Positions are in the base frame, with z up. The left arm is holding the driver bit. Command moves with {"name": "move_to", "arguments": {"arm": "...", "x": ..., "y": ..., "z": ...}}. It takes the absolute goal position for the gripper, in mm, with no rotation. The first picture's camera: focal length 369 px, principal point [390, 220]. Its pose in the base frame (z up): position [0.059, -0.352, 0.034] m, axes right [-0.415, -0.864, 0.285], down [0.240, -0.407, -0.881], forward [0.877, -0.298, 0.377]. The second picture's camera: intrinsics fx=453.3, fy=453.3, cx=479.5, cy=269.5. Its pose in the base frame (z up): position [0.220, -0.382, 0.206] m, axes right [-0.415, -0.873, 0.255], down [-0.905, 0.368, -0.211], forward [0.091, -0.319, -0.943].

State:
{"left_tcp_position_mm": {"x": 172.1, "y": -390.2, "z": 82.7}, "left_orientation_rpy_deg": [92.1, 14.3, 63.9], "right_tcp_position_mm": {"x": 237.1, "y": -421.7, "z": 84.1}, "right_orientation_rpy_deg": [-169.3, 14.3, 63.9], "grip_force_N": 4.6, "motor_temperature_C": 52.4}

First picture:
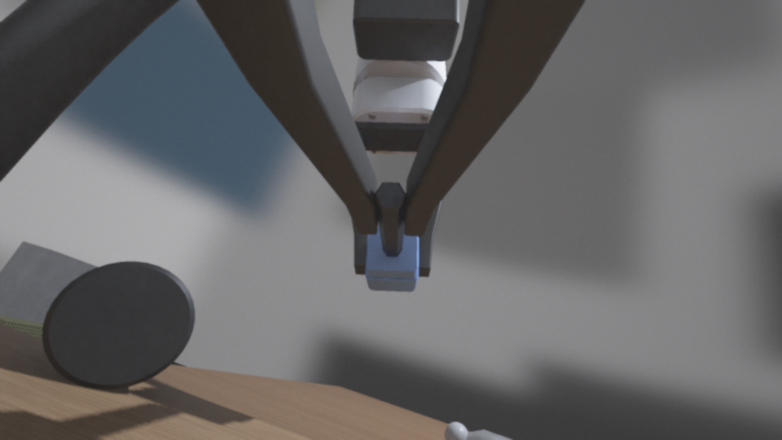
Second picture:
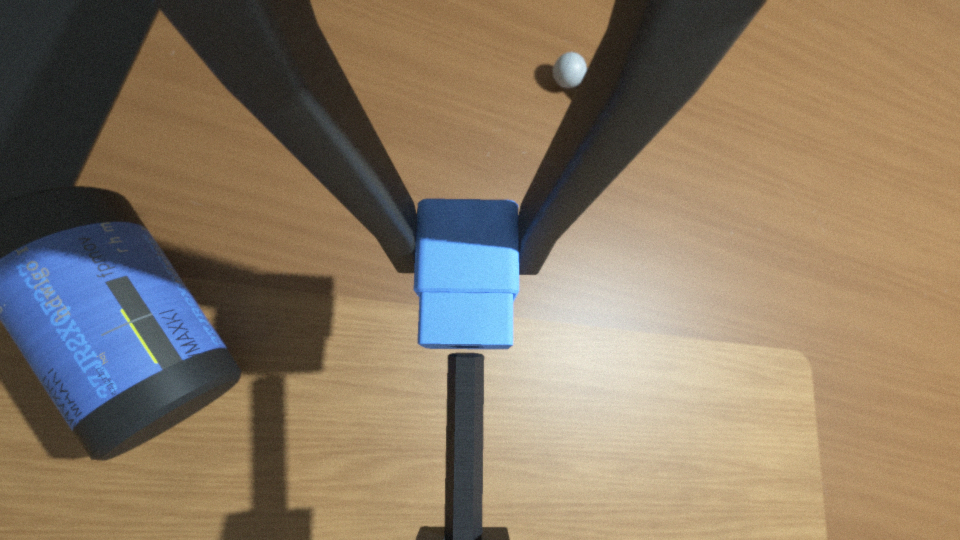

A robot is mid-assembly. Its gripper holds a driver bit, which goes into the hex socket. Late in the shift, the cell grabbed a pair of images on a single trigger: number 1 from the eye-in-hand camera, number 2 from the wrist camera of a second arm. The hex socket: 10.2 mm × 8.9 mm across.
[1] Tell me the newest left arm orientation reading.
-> [92.1, 14.3, 63.9]
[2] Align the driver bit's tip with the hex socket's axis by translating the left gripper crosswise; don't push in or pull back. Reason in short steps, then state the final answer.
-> Now at {"x": 172.1, "y": -390.2, "z": 82.7}
Move by {"x": 0.0, "y": 0.0, "z": -0.1}
x: 172.1 + 0.0 = 172.1
y: -390.2 + 0.0 = -390.2
z: 82.7 - 0.1 = 82.6
Answer: {"name": "move_to", "arguments": {"arm": "left", "x": 172.1, "y": -390.2, "z": 82.6}}
